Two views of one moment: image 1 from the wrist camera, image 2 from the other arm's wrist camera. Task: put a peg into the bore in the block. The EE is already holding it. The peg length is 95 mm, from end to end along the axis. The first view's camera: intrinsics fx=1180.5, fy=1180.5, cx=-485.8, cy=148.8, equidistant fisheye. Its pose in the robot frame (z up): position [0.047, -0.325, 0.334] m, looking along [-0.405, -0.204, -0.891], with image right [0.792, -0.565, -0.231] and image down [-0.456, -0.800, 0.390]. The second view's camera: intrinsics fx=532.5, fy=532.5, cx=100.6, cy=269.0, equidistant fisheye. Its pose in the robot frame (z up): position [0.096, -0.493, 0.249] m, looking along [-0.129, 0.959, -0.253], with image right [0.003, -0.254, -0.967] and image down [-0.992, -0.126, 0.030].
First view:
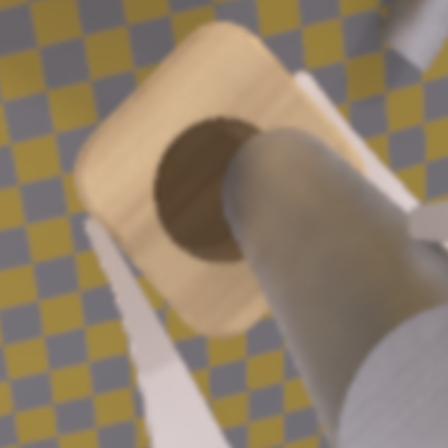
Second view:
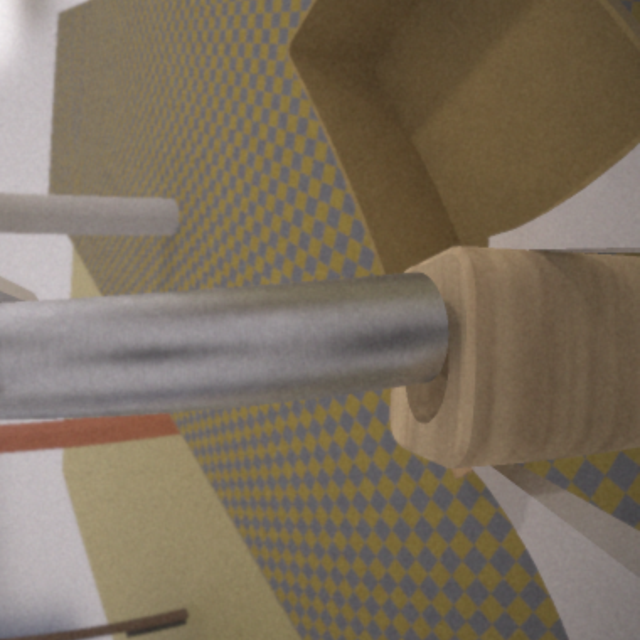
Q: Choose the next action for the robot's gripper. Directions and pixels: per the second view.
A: Tilt the peg's tail end 6.8° up in the image and 7.2° farther from the camera, pivoting on its leading end. Shift the peg 0.70 cm down in the image and 0.67 cm farther from the camera. Then guide it straight in.
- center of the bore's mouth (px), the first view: (222, 190)
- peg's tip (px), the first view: (284, 192)
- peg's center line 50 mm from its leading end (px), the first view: (349, 277)
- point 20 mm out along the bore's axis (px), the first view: (238, 193)
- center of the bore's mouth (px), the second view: (424, 364)
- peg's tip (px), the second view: (419, 327)
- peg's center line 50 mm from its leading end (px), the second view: (151, 353)
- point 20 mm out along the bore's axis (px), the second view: (330, 364)
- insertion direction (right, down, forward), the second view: [0.98, 0.03, -0.21]
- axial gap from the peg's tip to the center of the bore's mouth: 0.42 cm
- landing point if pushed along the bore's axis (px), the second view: (439, 327)
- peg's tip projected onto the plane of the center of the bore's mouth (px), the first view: (279, 192)
